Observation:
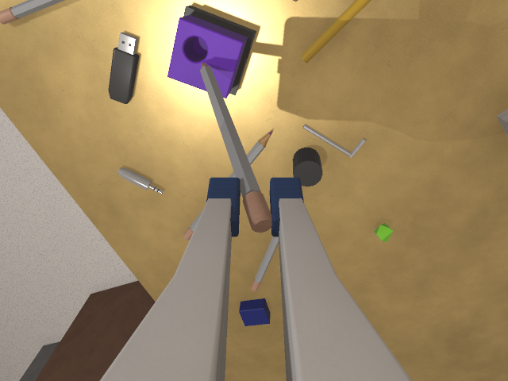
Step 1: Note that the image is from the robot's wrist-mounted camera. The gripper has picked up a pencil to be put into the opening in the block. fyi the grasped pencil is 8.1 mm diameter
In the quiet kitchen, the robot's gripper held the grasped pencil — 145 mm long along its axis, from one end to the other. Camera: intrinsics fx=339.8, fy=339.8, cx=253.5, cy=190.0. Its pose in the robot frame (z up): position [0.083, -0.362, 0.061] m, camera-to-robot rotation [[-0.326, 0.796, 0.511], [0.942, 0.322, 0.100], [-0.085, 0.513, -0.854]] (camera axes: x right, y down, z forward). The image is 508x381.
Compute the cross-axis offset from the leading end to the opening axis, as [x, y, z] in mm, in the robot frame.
[-5.3, -7.0, 0.0]

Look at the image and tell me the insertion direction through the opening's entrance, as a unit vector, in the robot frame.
[0.00, 0.00, -1.00]

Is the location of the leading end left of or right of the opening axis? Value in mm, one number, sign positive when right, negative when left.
4.9

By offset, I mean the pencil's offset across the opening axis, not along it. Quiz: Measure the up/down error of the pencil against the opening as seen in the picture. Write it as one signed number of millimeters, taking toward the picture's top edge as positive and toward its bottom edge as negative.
-7.3 mm

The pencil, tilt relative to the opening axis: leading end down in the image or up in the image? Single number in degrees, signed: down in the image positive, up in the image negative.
-10.7

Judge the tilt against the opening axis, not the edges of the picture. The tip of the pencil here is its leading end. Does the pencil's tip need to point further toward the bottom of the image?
Yes

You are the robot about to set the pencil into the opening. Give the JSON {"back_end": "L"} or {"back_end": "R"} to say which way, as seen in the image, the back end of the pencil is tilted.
{"back_end": "R"}

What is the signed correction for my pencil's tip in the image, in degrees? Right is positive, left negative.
19.1°

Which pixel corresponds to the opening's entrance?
(195, 49)

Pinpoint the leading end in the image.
(203, 62)

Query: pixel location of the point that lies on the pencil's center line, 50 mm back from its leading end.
(216, 97)

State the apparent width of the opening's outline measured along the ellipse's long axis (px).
26 px

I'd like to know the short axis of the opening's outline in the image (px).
23 px

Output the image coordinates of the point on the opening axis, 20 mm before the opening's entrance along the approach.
(187, 55)

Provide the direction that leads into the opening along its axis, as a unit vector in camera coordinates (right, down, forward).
[0.08, -0.51, 0.85]

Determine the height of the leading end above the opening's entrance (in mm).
2.2 mm

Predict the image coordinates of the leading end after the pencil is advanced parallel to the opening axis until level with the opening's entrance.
(203, 61)

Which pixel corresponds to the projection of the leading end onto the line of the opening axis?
(194, 50)
